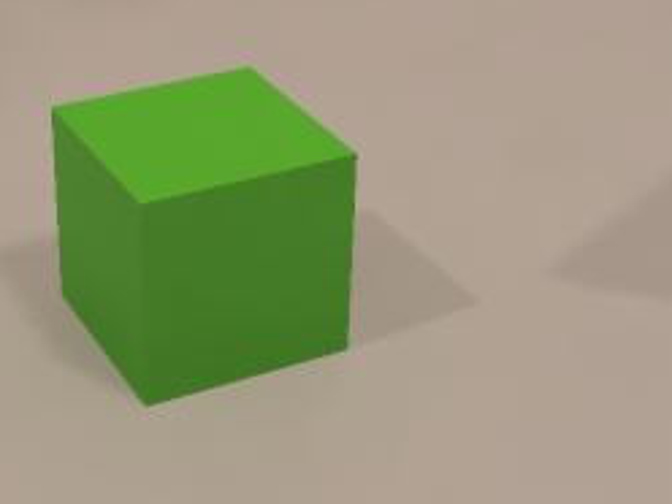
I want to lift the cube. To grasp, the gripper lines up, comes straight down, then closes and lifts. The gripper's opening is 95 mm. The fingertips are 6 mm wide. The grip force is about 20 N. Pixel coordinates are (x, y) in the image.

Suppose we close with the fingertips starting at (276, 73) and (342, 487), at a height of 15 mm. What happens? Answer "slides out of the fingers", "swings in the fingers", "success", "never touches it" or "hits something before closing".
success
